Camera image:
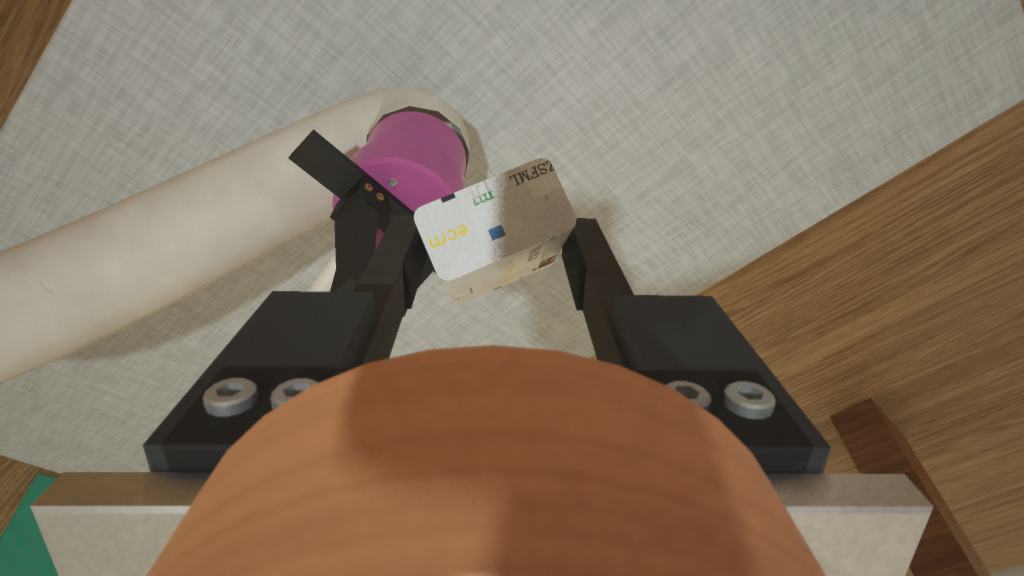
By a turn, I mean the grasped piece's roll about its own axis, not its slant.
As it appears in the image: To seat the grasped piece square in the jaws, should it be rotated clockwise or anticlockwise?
clockwise

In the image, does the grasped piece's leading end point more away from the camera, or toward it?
away
